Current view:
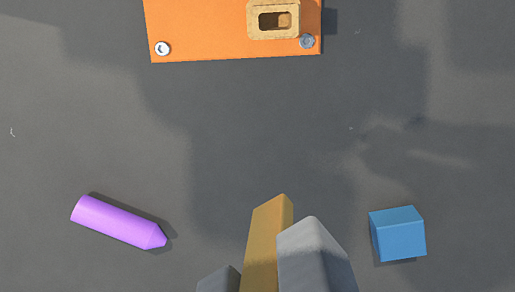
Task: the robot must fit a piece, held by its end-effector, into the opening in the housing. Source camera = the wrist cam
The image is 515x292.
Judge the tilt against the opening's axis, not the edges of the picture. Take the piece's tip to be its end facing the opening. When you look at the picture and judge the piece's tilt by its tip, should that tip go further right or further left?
The tip should go further left.

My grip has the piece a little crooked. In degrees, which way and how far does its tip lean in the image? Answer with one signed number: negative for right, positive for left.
-6°

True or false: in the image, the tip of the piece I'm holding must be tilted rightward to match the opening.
False

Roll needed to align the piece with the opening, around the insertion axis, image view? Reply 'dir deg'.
cw 35

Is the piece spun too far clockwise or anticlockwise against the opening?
anticlockwise

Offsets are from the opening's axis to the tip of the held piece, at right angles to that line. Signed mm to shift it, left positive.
-1.1 mm

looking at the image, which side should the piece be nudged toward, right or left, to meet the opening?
right

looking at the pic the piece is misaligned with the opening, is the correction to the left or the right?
to the right

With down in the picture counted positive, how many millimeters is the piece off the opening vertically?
37.6 mm

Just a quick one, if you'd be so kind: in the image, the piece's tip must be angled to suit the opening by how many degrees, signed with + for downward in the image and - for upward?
+4°

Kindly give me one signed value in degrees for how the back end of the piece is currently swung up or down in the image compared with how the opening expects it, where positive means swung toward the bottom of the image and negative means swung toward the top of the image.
+4°
